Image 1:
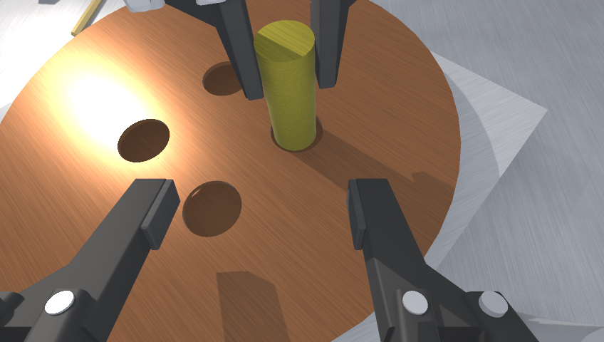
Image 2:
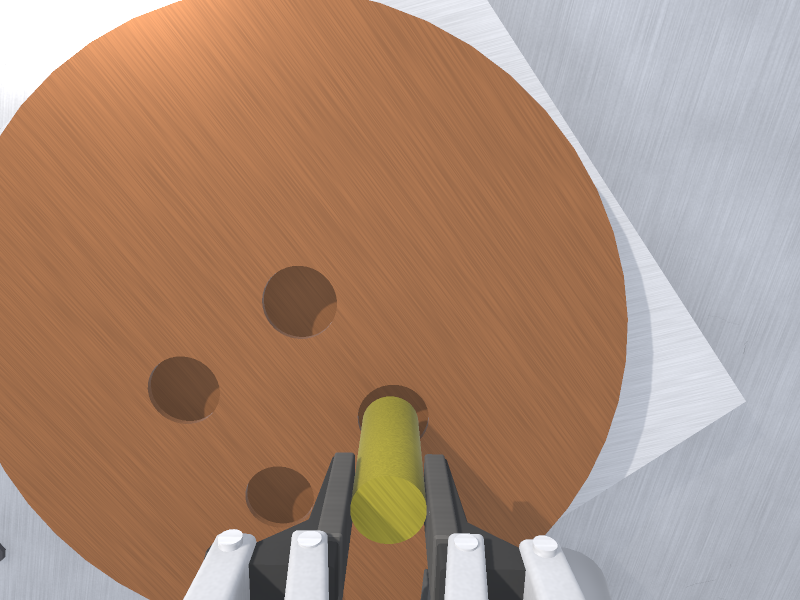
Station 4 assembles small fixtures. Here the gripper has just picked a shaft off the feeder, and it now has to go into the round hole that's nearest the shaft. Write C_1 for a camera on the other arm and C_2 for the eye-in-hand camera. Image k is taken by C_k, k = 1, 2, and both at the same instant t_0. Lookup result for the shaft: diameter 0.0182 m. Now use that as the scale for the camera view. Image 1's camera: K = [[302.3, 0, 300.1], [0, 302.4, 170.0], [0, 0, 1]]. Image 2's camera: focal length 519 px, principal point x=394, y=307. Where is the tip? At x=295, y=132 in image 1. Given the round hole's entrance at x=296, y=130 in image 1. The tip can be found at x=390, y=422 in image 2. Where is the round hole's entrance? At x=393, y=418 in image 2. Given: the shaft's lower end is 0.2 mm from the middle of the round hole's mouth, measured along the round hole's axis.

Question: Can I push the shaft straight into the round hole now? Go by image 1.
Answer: Yes. It's lined up and straight, so slide it straight in.

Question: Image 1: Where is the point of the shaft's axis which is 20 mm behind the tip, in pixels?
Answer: x=291, y=102

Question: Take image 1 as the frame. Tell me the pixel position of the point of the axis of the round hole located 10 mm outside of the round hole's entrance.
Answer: x=295, y=115

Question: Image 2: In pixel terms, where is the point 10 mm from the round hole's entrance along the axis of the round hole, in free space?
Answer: x=393, y=432

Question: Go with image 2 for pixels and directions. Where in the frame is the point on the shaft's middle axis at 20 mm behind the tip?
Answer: x=389, y=452

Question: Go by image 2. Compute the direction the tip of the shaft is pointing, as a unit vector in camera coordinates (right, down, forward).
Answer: [0.00, -0.22, 0.97]

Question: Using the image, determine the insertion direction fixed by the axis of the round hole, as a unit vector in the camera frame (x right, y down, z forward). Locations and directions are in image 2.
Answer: [0.00, -0.22, 0.97]

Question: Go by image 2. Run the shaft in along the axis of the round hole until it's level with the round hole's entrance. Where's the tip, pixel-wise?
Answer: x=390, y=422

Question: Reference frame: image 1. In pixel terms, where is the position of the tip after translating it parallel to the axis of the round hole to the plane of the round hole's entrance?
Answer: x=295, y=133

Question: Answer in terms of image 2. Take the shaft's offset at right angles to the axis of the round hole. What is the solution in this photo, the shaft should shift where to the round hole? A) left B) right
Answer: B

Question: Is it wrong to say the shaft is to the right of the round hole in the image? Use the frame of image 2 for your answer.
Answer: Yes

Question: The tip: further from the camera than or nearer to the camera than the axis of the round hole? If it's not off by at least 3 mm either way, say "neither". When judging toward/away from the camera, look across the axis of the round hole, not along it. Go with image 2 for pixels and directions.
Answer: neither
